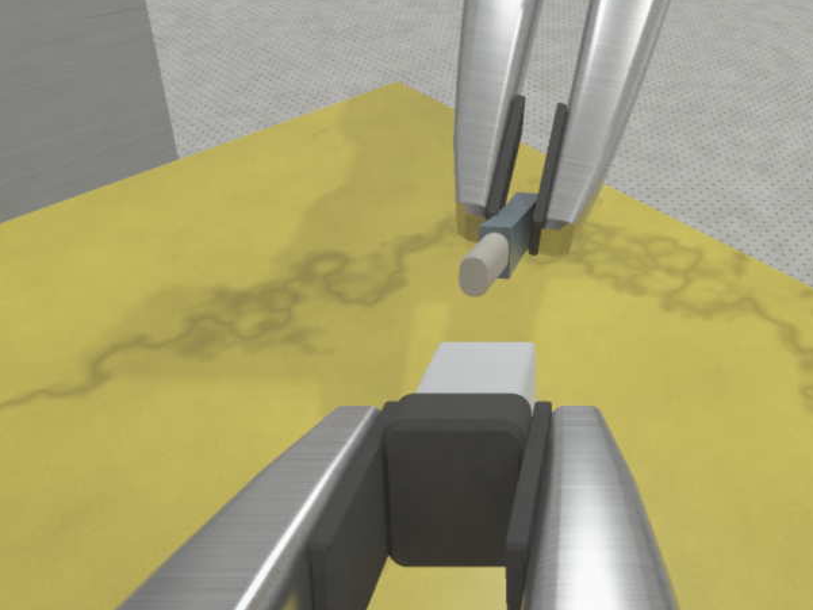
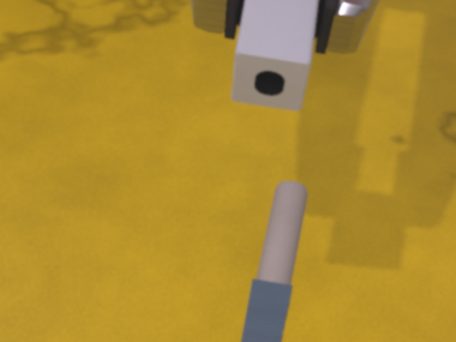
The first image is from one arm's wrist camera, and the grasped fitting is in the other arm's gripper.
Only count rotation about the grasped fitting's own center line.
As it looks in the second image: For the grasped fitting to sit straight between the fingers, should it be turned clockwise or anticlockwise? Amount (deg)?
Anticlockwise, 8°
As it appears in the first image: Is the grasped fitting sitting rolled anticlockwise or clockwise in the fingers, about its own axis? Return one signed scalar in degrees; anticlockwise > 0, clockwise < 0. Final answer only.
8
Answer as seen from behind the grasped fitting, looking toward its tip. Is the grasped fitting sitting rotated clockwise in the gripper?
Yes
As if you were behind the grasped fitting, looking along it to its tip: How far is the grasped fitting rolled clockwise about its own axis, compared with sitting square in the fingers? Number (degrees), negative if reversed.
8
